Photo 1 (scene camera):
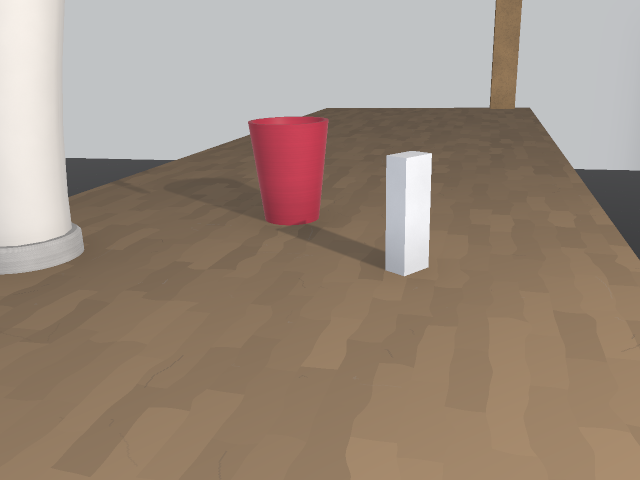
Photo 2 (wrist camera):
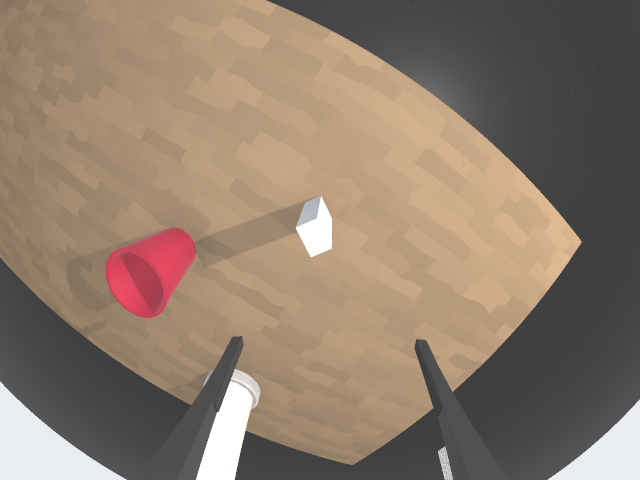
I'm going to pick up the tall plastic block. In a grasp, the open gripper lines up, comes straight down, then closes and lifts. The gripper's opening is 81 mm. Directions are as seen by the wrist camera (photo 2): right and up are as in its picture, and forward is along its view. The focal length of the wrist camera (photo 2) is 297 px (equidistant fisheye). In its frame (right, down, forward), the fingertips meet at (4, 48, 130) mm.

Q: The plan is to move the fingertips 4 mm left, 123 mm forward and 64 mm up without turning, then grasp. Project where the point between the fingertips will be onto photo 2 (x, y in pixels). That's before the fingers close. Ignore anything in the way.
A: (319, 221)

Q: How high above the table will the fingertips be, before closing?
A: 65 mm

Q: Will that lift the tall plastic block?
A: Yes.

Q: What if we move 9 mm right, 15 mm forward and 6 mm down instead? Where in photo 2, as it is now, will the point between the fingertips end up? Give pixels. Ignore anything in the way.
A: (346, 345)

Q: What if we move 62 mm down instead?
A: (327, 447)

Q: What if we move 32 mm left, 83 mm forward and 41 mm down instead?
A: (283, 356)

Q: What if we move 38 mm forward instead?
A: (327, 322)
